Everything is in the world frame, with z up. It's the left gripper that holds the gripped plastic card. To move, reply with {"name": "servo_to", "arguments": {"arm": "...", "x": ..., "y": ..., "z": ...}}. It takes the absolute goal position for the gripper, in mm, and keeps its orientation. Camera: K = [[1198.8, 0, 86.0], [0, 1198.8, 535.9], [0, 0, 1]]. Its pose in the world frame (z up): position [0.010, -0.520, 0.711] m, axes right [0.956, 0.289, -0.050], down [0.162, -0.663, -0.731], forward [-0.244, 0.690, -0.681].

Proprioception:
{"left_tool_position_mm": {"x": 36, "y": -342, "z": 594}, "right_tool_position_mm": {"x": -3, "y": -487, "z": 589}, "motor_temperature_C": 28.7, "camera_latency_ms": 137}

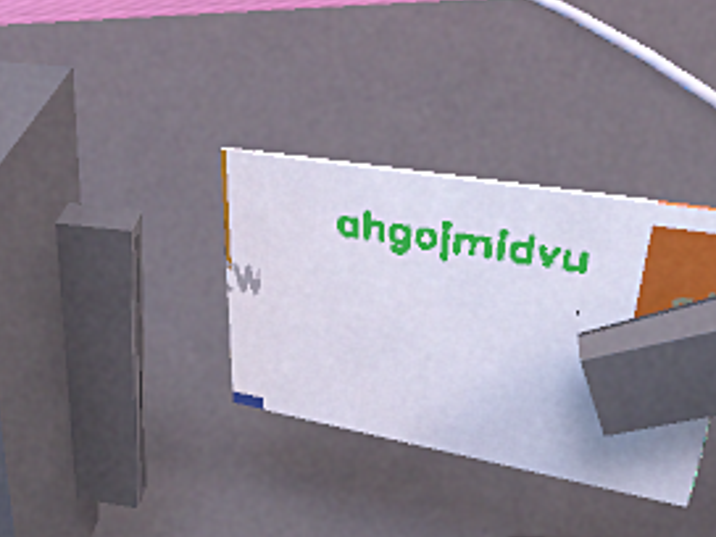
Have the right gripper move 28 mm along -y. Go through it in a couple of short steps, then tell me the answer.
Now at {"x": -3, "y": -487, "z": 589}
Move by {"x": 0, "y": -28, "z": 0}
x: -3 + 0 = -3
y: -487 - 28 = -515
z: 589 + 0 = 589
Answer: {"name": "servo_to", "arguments": {"arm": "right", "x": -3, "y": -515, "z": 589}}

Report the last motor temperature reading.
28.7 C
